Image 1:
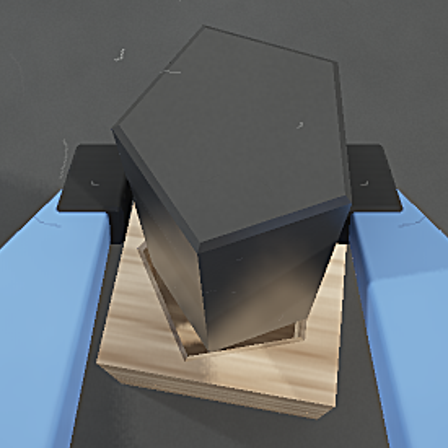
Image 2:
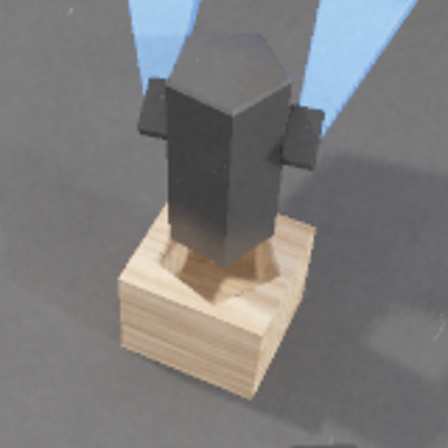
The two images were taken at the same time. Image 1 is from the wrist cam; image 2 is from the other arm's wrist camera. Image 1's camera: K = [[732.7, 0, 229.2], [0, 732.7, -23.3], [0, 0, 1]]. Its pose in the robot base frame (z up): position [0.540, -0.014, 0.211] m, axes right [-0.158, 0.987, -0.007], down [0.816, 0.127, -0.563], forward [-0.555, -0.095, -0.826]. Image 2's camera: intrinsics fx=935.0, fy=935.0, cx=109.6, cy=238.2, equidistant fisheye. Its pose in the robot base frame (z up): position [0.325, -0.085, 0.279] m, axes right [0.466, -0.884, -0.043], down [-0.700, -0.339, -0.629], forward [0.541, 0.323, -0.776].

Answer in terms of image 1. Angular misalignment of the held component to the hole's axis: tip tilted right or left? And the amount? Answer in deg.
0 deg
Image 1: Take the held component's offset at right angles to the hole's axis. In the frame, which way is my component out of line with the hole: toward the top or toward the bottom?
bottom
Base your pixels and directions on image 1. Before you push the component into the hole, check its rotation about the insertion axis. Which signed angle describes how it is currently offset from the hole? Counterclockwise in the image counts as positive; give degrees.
+9°
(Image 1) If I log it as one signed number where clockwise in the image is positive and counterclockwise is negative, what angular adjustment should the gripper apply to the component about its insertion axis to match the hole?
9°
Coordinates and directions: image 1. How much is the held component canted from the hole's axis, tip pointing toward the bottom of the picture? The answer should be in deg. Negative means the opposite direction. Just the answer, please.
2
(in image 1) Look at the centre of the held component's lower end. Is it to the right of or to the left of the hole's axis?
Right
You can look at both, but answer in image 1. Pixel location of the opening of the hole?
(232, 264)
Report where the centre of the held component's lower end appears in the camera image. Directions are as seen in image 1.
(236, 265)
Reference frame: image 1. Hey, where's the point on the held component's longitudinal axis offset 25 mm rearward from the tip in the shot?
(237, 227)
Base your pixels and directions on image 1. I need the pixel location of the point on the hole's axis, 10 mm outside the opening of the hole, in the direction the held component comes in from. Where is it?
(231, 253)
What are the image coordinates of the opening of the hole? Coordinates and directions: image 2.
(219, 252)
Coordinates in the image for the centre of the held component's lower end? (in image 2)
(220, 224)
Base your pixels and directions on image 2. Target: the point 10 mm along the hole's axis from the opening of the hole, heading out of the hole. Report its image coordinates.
(221, 233)
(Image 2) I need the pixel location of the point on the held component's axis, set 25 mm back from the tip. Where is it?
(223, 173)
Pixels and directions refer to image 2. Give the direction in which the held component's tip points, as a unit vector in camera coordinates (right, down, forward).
[0.06, 0.60, 0.80]
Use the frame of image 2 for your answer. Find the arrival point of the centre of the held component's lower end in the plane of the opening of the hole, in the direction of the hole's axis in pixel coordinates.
(219, 245)
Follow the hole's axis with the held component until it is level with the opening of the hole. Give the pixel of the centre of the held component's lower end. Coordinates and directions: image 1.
(236, 277)
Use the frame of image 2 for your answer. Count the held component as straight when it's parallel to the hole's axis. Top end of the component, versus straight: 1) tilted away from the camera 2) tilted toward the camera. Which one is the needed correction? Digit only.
1
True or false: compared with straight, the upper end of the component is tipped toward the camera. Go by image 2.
True
